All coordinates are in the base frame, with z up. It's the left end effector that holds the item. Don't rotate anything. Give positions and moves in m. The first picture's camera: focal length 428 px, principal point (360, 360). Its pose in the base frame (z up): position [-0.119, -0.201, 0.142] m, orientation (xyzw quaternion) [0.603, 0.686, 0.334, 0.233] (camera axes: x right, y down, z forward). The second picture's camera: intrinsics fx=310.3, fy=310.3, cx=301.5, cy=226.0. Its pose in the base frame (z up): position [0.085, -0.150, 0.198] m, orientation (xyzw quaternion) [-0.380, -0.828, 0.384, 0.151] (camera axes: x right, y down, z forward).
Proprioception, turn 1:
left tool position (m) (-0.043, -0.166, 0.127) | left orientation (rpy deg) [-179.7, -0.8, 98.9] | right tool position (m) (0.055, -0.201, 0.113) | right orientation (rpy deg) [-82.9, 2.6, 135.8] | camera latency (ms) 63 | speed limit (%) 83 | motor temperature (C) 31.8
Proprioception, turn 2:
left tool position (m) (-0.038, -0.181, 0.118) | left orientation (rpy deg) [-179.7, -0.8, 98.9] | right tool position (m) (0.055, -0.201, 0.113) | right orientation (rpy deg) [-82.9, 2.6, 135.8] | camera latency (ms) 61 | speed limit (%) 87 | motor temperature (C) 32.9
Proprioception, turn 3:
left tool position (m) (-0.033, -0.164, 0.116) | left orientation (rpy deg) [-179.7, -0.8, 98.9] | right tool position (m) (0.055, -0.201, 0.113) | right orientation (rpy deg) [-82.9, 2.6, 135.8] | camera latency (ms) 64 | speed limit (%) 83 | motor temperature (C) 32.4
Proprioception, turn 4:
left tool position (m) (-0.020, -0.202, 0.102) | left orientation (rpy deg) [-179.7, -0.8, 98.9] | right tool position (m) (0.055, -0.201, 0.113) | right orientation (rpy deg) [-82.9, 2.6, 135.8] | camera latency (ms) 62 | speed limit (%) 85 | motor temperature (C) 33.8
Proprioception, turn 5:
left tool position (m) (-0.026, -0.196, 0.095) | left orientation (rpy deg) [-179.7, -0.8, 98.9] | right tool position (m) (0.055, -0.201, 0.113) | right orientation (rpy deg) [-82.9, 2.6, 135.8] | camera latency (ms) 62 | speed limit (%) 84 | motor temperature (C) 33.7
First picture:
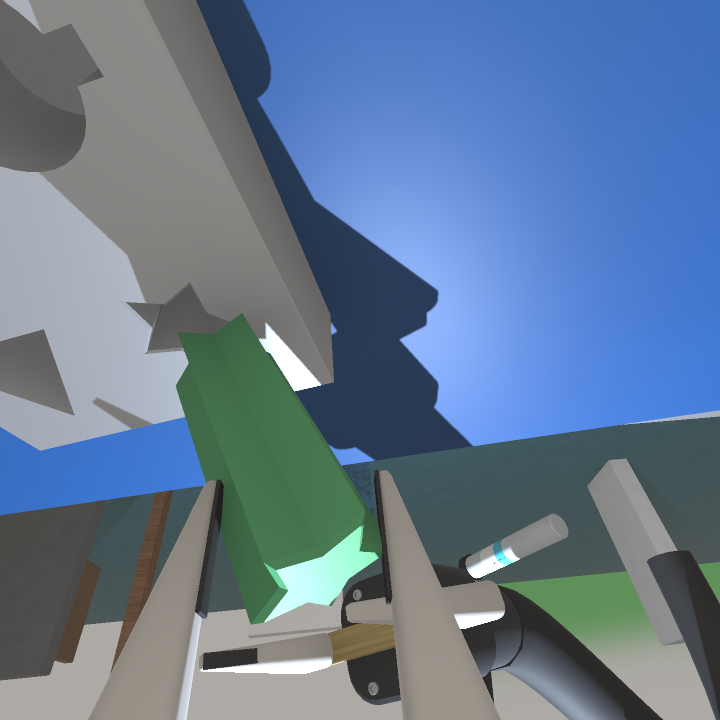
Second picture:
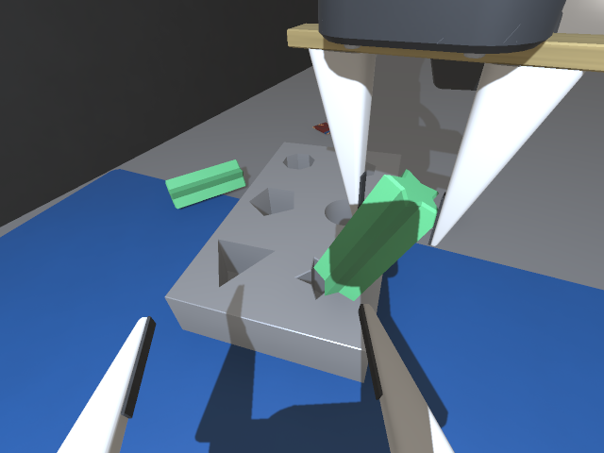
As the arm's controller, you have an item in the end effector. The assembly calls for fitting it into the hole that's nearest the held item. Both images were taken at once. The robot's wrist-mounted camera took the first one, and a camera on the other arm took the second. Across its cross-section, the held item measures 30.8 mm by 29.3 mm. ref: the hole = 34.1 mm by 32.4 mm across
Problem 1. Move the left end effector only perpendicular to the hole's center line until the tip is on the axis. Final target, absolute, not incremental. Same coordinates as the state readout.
(-0.029, -0.208, 0.095)

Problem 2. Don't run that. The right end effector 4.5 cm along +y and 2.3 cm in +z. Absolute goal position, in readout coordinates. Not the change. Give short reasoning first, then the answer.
Now at (0.055, -0.201, 0.113)
Move by (0.000, 0.045, 0.023)
x: 0.055 + 0.000 = 0.055
y: -0.201 + 0.045 = -0.156
z: 0.113 + 0.023 = 0.136
Final answer: (0.055, -0.156, 0.136)

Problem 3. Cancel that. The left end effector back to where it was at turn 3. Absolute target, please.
(-0.033, -0.164, 0.116)
